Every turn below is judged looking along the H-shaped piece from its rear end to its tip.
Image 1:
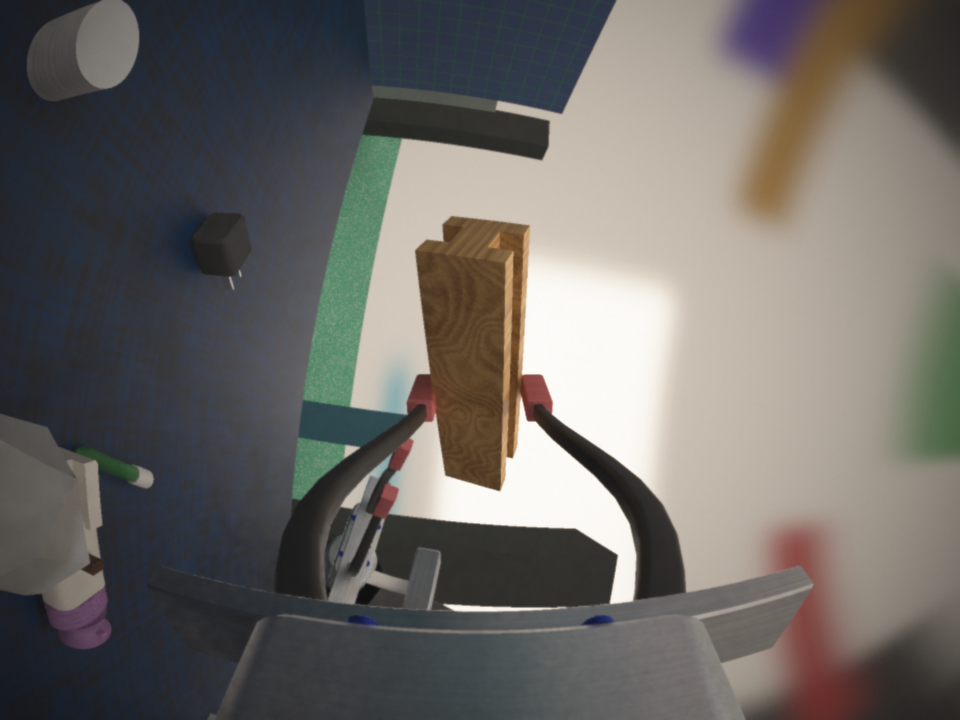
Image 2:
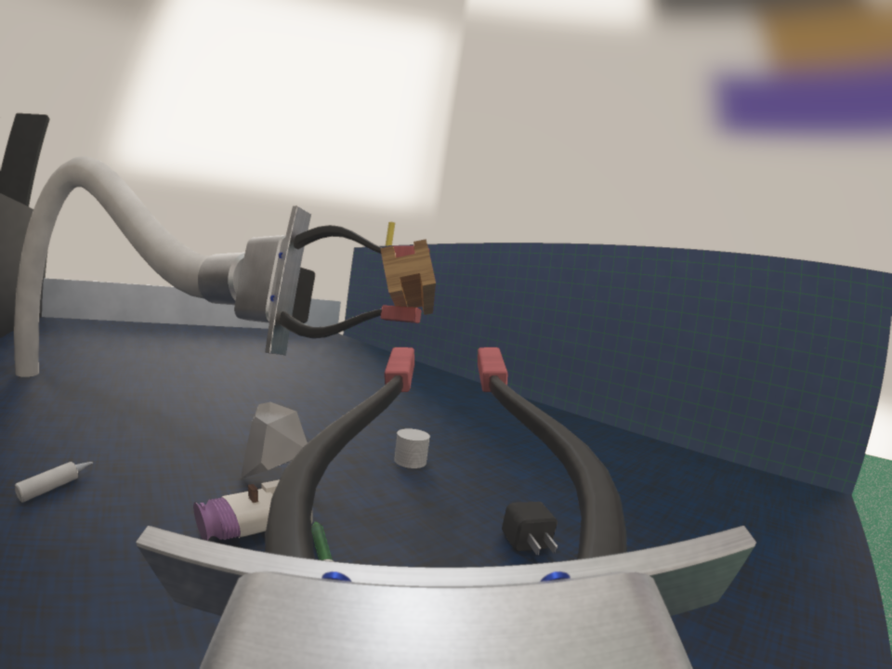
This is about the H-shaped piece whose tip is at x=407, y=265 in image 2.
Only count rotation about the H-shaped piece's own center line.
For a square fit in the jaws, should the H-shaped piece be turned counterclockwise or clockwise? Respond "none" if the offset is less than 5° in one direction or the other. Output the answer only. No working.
Counterclockwise
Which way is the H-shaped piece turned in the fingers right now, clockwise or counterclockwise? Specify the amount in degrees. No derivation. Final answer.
Clockwise, 19.6°
